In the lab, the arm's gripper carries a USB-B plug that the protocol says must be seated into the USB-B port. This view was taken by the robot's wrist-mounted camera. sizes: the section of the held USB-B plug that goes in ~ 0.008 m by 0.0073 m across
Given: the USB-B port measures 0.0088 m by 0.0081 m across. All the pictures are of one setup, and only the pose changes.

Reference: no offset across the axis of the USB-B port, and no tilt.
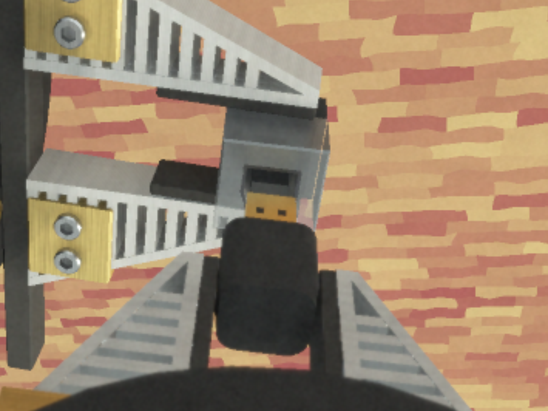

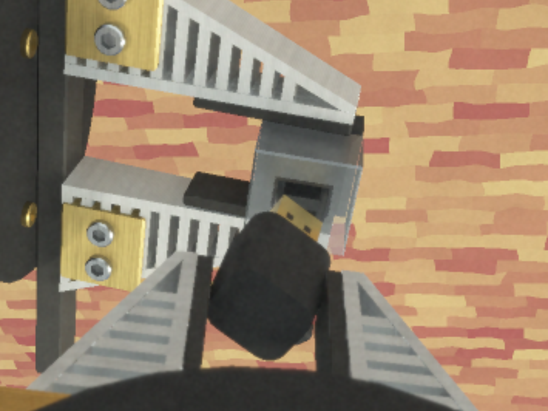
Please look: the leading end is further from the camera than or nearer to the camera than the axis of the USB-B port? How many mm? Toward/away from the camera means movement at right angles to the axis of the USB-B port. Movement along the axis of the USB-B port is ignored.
0.5 mm further

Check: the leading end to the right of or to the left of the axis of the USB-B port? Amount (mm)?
1.2 mm left

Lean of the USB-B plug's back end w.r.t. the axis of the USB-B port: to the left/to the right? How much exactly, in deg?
5° left
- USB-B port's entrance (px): [300, 205]
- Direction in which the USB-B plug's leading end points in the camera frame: [0.22, -0.51, 0.83]
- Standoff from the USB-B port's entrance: 5.8 mm

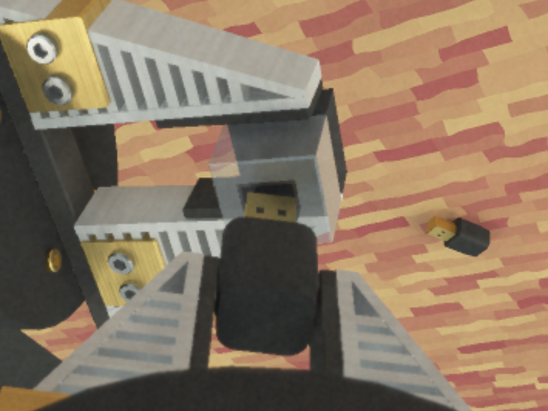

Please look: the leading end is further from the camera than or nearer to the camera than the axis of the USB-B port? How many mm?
0.1 mm further

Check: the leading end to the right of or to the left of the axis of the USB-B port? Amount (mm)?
0.0 mm

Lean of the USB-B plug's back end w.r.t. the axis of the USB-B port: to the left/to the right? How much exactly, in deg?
7° right
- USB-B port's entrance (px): [270, 205]
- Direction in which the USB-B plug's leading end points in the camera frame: [0.07, -0.58, 0.81]
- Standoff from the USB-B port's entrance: 2.2 mm

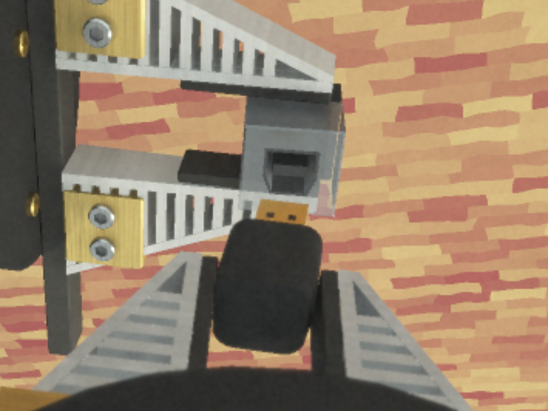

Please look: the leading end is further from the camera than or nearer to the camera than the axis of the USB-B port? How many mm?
1.2 mm nearer

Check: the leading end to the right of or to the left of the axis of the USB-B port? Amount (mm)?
1.2 mm left

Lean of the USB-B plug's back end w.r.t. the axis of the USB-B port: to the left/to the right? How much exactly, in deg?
6° left
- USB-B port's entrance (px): [290, 172]
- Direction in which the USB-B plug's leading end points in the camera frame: [0.18, -0.53, 0.83]
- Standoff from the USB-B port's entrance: 19.0 mm

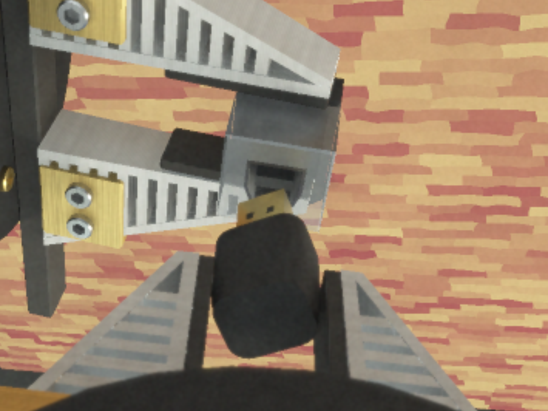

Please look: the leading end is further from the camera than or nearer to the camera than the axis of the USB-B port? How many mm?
1.7 mm further

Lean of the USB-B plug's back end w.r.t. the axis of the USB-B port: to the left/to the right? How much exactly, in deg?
4° right
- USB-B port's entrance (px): [273, 186]
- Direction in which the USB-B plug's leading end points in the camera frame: [0.07, -0.58, 0.81]
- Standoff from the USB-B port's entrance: 5.1 mm

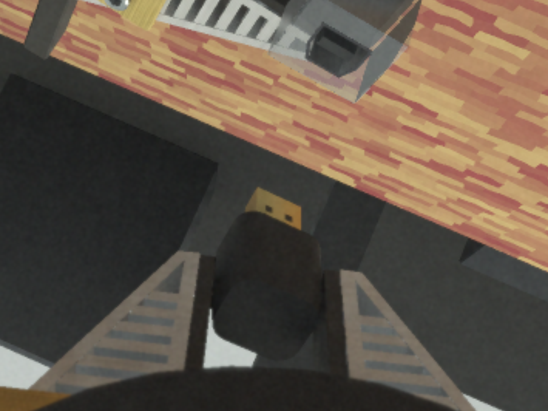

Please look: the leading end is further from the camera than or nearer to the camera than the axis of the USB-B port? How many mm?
10.6 mm further

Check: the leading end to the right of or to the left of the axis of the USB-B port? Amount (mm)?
1.7 mm left

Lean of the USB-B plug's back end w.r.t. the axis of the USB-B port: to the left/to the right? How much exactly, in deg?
9° right
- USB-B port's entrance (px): [334, 52]
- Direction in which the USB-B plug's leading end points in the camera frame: [0.07, -0.58, 0.81]
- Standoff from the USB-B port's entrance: 28.2 mm

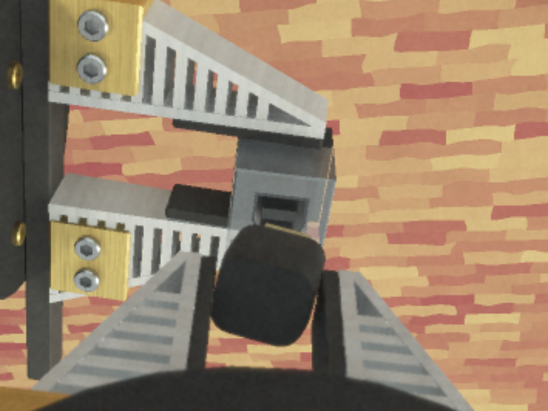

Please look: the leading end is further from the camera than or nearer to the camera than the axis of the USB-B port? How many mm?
2.7 mm nearer

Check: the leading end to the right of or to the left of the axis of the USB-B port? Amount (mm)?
0.9 mm right

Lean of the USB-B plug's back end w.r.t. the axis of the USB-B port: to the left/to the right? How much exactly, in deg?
6° left
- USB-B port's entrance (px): [279, 217]
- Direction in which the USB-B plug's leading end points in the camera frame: [0.19, -0.30, 0.93]
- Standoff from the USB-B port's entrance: 15.1 mm

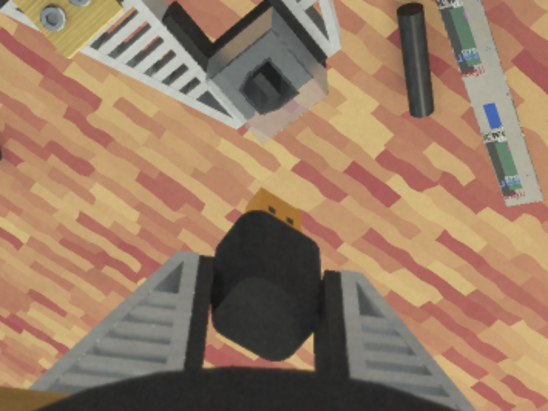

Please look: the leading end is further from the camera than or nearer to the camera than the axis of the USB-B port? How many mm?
3.3 mm further

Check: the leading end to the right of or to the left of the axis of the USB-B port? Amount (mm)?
1.2 mm right

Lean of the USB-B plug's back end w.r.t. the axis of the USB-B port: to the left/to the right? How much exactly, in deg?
0°
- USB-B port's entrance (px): [266, 89]
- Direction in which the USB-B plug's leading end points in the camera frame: [0.07, -0.58, 0.81]
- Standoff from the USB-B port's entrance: 44.5 mm
